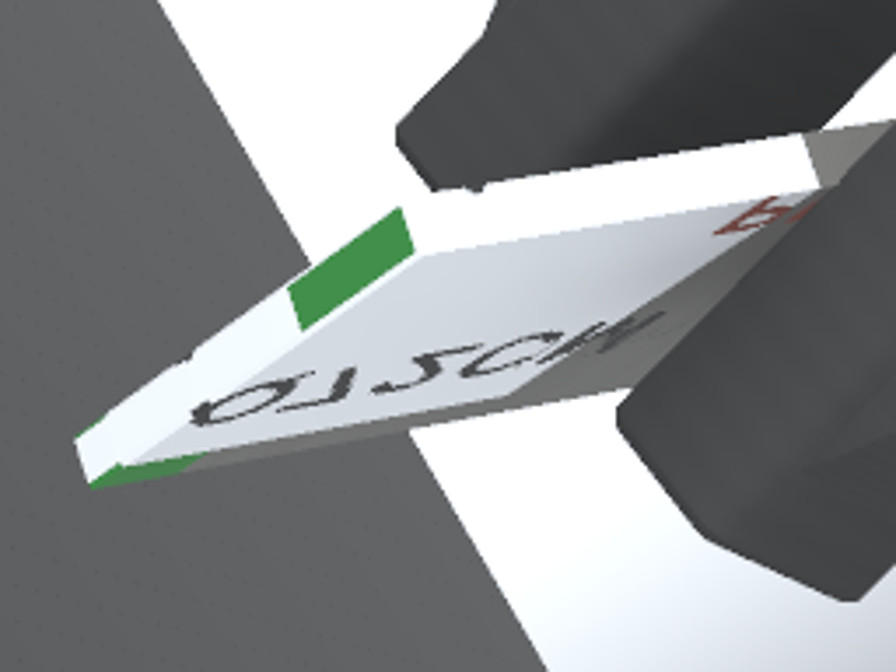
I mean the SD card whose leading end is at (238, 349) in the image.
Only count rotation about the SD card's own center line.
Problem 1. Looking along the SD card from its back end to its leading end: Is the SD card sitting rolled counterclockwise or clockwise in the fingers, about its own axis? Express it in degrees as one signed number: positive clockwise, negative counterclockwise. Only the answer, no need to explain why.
-27
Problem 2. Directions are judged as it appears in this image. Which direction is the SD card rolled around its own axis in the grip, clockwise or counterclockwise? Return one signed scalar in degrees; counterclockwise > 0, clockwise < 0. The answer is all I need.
-27
